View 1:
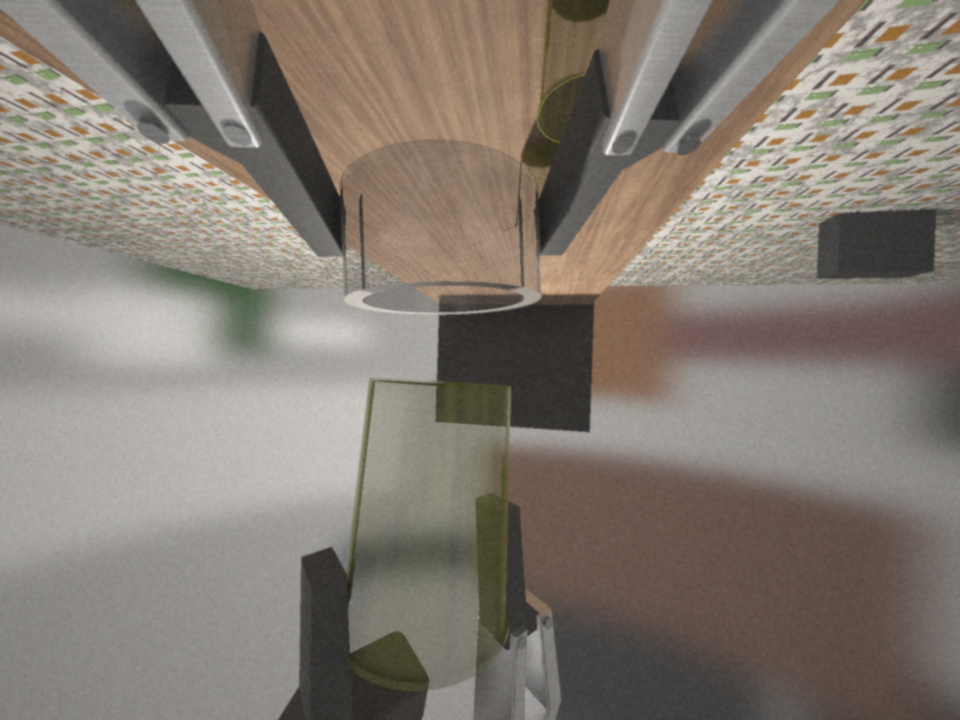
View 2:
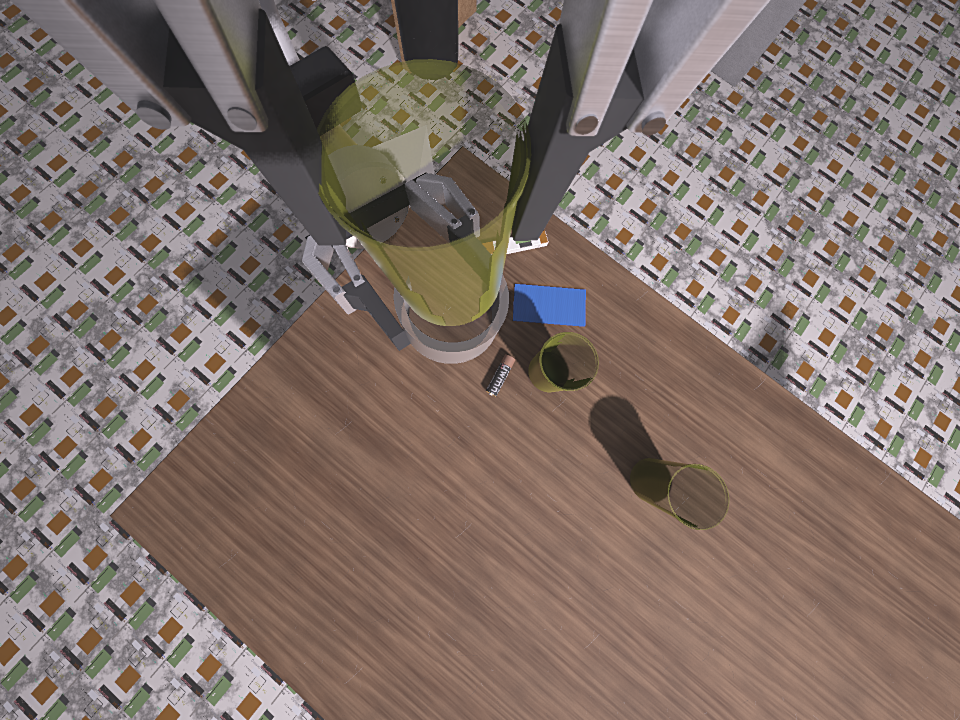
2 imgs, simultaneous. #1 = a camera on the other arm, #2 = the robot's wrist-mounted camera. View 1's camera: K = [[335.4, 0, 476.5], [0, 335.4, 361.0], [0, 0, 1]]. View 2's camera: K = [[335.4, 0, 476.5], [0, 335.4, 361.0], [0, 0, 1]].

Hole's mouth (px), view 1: (445, 302)
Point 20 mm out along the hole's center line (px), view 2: (453, 281)
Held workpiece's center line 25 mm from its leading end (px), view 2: (445, 253)
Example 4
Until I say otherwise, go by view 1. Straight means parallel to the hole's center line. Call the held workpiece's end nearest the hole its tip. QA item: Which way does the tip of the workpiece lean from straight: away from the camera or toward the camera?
The tip leans 4° away from the camera.
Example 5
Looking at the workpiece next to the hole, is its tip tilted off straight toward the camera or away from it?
Its tip is tilted off away from the camera.
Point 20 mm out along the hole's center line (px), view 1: (447, 357)
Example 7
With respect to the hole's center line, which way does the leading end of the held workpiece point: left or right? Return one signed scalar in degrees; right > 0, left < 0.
6
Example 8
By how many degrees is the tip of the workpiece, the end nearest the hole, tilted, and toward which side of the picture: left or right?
6° to the right
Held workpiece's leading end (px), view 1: (441, 381)
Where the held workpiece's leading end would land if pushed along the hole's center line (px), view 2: (449, 299)
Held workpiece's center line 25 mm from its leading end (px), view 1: (436, 451)
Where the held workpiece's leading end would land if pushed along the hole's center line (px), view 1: (438, 302)
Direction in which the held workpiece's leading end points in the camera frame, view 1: [0.07, -1.00, 0.05]
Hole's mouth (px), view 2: (452, 295)
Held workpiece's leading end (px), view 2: (450, 278)
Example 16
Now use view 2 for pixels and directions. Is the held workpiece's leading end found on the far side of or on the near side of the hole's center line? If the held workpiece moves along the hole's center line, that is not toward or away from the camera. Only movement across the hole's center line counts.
Near side
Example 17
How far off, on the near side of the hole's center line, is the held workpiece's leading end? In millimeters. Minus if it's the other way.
2.2
